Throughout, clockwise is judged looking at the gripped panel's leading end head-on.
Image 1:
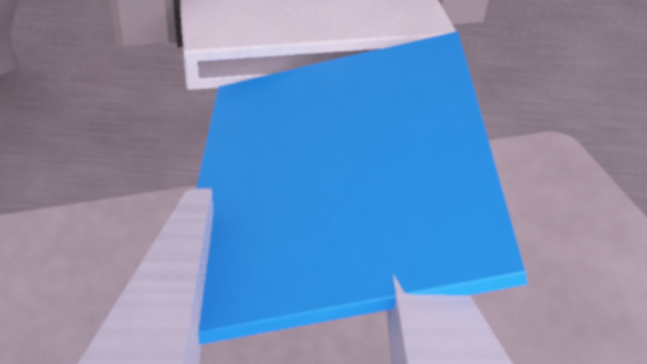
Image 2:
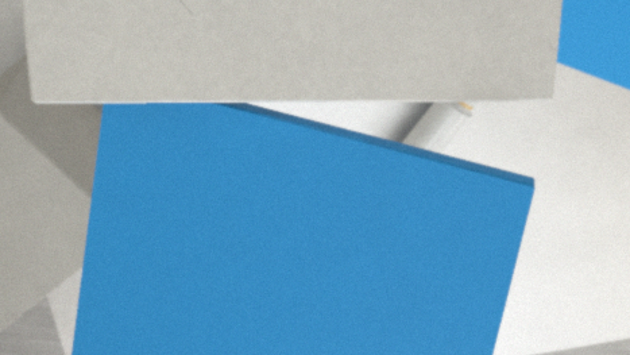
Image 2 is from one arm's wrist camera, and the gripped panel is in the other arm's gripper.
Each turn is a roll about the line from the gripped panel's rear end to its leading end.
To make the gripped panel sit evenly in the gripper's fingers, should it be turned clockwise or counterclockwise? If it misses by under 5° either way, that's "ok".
Counterclockwise
